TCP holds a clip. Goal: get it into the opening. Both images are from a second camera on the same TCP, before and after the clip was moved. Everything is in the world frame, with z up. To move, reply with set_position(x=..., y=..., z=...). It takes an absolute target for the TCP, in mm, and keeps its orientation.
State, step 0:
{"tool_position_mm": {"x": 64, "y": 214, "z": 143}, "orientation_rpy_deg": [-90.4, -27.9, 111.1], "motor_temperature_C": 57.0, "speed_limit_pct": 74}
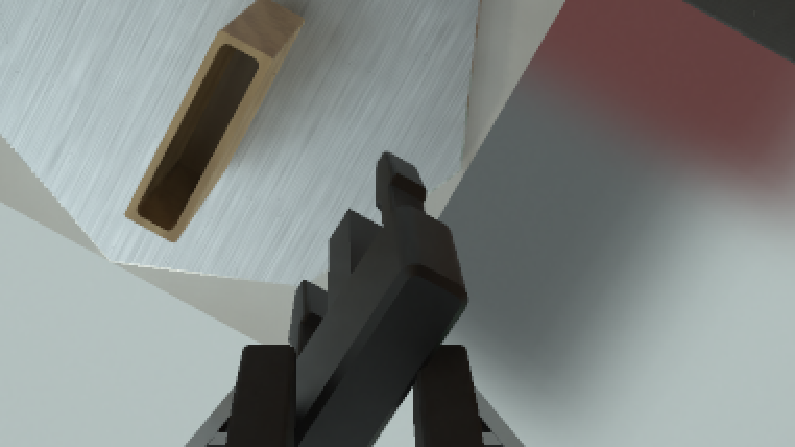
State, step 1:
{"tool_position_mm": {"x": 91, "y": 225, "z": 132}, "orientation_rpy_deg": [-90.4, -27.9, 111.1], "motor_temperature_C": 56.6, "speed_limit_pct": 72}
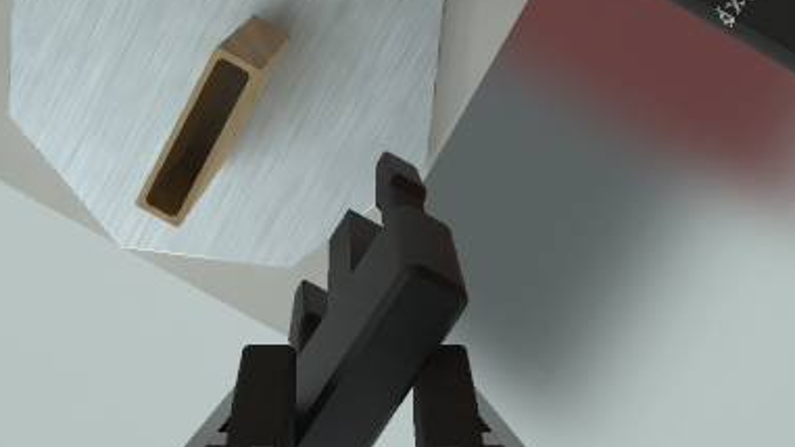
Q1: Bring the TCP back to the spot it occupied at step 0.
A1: set_position(x=64, y=214, z=143)
